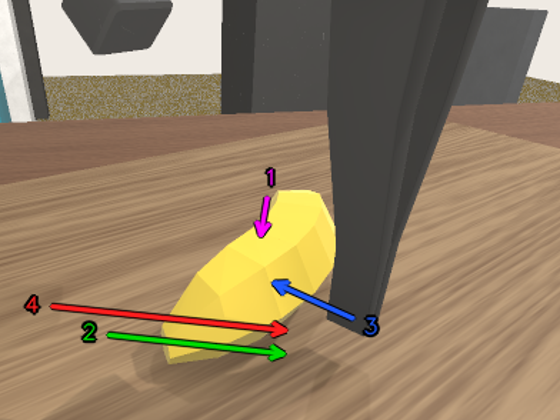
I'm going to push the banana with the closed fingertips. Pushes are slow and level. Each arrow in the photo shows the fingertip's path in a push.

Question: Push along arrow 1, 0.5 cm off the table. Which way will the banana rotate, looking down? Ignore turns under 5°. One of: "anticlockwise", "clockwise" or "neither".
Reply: neither
